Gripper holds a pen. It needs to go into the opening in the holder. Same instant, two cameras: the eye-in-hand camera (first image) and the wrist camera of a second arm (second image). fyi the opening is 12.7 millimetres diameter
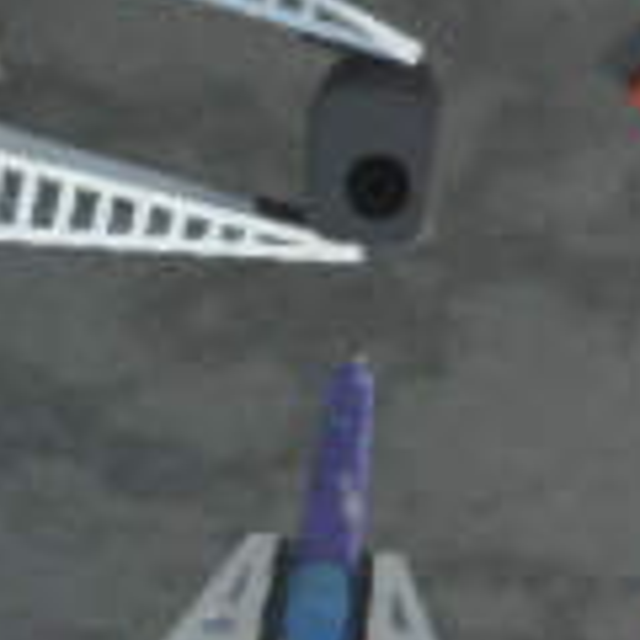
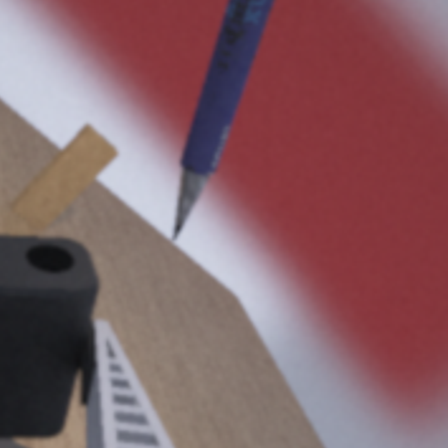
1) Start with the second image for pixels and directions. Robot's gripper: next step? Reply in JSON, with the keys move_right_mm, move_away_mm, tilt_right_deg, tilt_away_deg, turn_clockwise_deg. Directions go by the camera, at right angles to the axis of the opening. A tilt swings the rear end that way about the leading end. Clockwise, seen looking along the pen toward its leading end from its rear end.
{"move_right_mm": -29.0, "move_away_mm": -8.7, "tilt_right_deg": 0, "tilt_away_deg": 0, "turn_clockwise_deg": 0}
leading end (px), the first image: [354, 353]
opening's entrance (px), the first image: [378, 187]
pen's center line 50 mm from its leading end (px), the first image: [342, 435]
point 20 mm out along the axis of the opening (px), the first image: [375, 206]
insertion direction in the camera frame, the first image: [0.03, -0.44, 0.90]
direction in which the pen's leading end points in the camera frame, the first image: [0.03, -0.44, 0.90]
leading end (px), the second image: [174, 239]
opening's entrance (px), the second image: [50, 258]
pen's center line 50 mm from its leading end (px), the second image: [241, 30]
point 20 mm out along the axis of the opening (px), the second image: [63, 187]
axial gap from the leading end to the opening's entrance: 8 mm
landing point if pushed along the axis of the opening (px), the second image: [165, 266]
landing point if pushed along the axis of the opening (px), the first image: [356, 342]
